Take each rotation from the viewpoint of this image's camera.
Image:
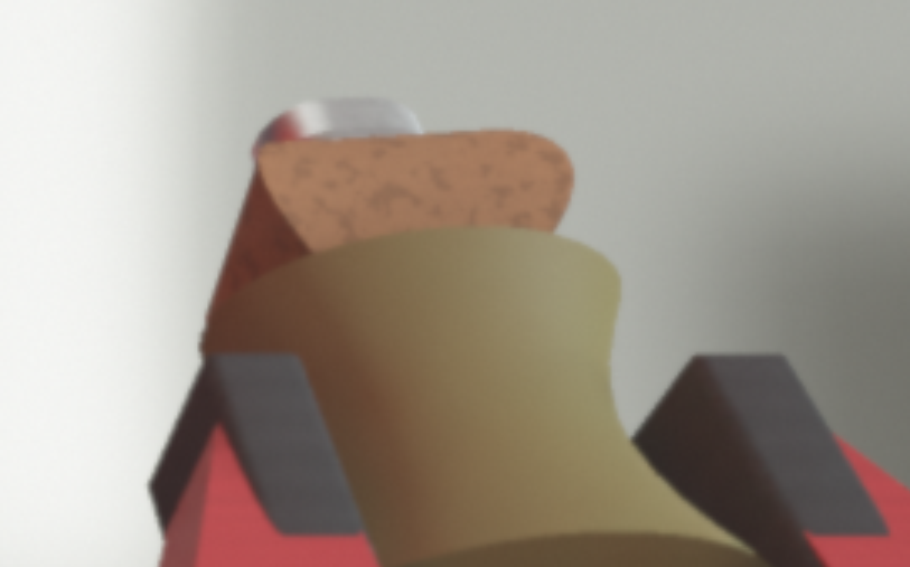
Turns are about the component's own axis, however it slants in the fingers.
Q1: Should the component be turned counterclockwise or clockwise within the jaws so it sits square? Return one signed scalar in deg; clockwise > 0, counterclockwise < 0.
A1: 5
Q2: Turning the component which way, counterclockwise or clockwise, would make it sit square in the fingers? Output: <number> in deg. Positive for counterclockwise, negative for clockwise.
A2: -5
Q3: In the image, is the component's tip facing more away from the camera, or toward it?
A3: Away
